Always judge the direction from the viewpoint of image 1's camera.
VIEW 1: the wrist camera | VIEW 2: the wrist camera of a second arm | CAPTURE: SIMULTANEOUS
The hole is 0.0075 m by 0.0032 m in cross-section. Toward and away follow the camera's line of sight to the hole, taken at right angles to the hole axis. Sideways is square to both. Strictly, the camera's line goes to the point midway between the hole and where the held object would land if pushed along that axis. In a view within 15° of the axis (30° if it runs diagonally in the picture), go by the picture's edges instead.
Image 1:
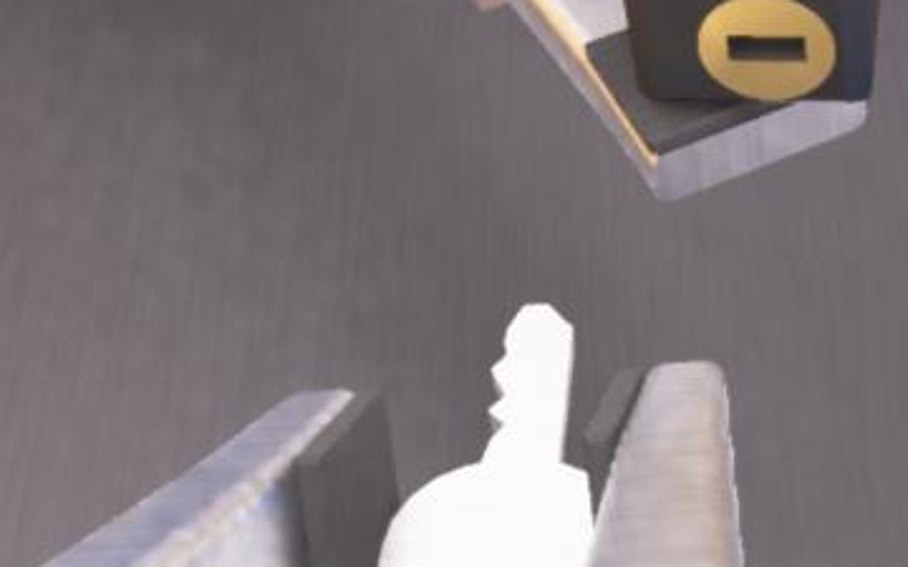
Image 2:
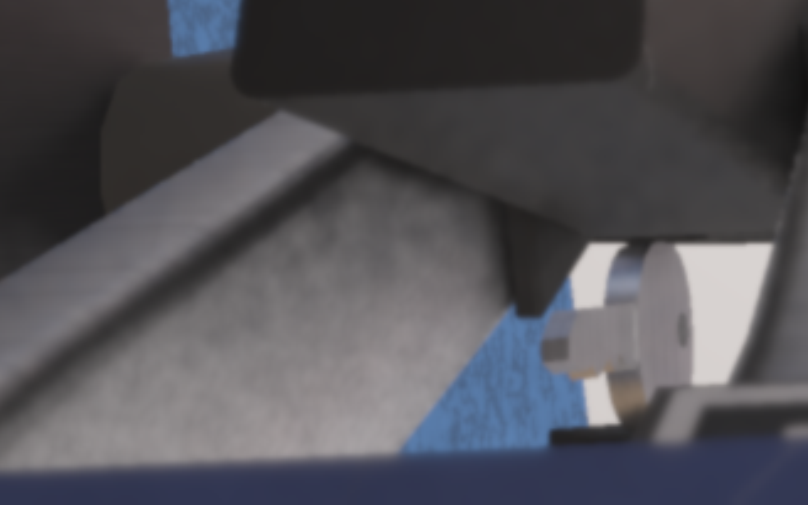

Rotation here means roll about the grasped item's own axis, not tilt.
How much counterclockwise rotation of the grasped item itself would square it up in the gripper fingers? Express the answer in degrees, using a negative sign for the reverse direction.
6.1
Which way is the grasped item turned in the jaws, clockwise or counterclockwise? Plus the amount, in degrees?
clockwise, 6.1°
